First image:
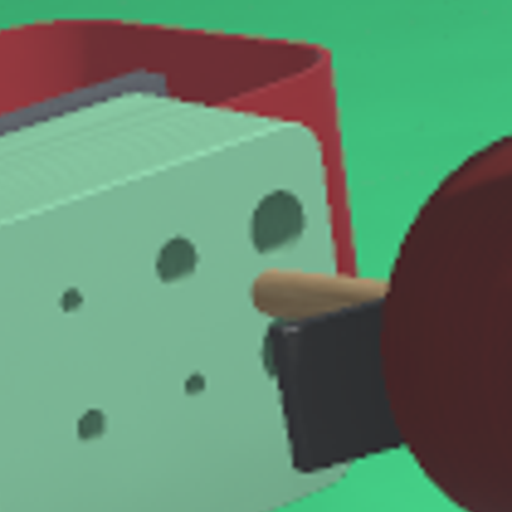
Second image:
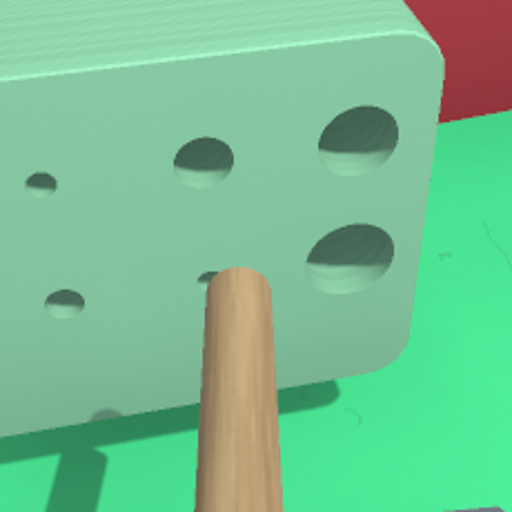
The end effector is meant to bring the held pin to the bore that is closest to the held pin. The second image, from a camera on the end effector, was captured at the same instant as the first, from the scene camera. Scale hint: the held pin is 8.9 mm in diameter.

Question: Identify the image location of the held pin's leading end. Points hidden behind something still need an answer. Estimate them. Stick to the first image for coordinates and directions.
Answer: (272, 292)

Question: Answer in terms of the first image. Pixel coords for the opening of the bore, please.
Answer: (176, 262)

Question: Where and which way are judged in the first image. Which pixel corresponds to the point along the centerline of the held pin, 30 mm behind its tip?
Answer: (345, 301)

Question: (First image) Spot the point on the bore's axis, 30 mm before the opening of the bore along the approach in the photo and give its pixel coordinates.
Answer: (273, 287)

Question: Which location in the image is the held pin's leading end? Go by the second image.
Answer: (238, 294)

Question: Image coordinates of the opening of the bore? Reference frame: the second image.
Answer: (203, 163)

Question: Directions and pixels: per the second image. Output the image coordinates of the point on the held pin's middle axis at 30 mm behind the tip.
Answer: (238, 450)

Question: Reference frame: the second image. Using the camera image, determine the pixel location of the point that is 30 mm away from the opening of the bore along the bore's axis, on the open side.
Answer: (241, 288)

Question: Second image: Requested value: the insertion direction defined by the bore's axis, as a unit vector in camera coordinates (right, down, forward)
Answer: [-0.20, -0.62, 0.76]

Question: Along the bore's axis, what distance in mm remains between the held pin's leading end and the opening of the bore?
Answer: 30 mm

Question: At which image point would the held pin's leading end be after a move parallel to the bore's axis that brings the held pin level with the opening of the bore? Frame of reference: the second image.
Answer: (201, 168)

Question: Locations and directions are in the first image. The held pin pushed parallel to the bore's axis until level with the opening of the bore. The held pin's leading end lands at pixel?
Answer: (175, 267)

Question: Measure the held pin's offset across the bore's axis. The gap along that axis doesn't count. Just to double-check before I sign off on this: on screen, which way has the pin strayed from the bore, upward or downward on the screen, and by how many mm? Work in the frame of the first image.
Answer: Downward, 1 mm

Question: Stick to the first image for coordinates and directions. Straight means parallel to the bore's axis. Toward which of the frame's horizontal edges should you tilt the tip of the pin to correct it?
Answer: Toward the top edge

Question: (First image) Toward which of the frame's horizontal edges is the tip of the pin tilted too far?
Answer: Toward the bottom edge

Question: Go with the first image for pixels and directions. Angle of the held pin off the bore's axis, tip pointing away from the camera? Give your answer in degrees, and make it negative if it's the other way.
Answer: 15

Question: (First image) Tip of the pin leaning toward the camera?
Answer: No

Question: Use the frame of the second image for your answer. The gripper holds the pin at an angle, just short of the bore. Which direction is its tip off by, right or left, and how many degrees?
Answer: Right, 9 degrees

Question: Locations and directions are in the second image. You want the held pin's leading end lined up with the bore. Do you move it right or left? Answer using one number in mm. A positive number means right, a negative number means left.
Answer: 1

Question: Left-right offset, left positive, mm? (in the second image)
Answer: 1 mm

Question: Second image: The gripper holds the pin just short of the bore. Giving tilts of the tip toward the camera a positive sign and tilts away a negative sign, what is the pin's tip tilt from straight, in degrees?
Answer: -12°
